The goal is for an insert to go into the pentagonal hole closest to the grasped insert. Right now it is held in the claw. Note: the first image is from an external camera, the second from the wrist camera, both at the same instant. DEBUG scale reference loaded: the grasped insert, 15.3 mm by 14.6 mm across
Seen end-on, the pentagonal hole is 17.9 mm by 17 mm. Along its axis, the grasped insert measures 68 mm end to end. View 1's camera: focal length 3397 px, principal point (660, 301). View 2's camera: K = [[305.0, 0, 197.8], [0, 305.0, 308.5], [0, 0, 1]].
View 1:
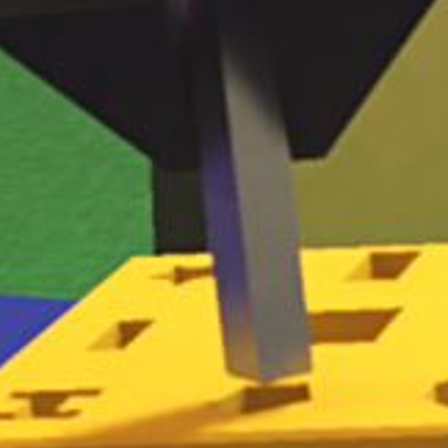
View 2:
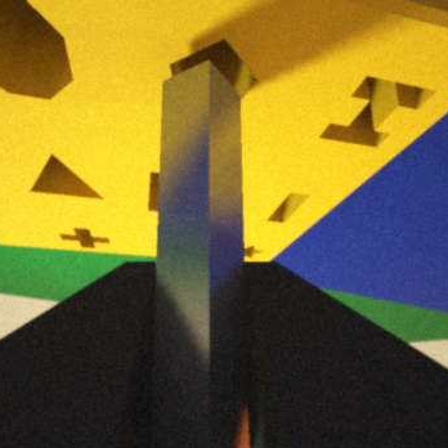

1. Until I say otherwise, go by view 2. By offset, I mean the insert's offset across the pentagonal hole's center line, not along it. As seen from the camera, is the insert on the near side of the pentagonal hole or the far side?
near
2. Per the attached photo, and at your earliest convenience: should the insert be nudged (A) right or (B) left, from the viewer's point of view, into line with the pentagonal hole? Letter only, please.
A
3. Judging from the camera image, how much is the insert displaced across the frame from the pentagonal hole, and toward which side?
2.5 mm toward the left
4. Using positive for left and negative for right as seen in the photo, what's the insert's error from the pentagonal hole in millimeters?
+2.5 mm
